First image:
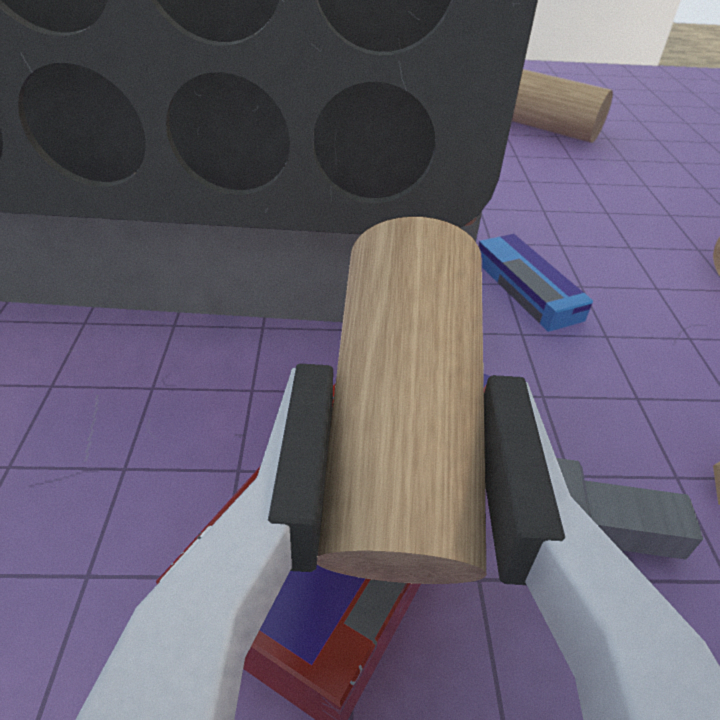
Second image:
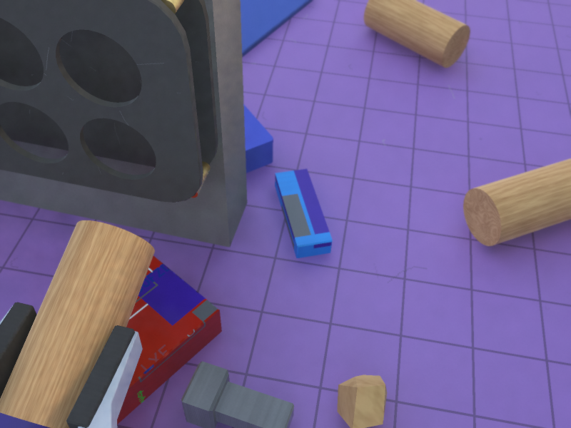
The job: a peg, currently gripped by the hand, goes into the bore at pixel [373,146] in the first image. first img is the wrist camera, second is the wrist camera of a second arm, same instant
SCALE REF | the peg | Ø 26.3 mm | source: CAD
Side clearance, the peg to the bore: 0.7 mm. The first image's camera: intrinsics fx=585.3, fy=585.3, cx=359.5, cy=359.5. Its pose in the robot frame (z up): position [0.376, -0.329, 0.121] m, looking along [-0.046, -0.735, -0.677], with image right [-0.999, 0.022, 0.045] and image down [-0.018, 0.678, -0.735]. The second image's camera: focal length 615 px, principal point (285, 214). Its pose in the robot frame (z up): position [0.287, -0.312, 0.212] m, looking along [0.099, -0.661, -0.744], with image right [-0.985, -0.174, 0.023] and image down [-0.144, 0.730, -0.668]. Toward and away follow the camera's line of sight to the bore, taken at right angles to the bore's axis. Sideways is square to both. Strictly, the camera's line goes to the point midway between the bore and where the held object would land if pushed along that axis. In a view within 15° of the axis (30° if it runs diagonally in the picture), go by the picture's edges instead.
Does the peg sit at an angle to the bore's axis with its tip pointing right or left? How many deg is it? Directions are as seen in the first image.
Right, 3°
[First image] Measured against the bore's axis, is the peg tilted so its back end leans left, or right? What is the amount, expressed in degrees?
Left, 3°
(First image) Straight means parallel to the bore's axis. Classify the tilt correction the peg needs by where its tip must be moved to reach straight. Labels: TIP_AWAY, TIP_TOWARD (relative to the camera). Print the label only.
TIP_AWAY
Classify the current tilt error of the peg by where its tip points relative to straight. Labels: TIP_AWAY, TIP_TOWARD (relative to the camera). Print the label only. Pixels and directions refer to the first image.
TIP_TOWARD
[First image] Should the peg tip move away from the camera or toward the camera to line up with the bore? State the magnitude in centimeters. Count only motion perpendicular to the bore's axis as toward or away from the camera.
Toward, 1.2 cm
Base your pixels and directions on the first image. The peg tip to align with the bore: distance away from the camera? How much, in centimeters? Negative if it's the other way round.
-1.2
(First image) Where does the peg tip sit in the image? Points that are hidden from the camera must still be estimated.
(415, 262)
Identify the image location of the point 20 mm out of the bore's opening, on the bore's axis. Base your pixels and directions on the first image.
(371, 187)
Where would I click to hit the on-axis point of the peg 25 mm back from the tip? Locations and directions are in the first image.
(409, 371)
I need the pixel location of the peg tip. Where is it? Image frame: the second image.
(116, 238)
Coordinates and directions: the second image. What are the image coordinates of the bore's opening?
(118, 150)
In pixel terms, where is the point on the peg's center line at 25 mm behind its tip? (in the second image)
(86, 310)
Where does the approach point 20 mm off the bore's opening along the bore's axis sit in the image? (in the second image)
(92, 190)
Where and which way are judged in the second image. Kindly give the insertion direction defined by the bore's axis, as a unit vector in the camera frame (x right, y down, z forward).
[0.24, -0.72, 0.65]
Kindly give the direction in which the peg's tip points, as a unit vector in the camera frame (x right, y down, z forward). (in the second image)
[0.26, -0.89, 0.38]
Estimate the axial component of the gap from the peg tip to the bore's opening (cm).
2.9 cm
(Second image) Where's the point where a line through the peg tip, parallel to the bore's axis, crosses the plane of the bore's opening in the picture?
(149, 178)
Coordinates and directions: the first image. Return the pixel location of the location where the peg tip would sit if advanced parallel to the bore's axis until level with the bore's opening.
(411, 196)
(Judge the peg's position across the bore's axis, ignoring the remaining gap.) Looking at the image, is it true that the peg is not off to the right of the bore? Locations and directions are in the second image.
No
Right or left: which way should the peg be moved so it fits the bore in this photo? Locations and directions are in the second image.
left
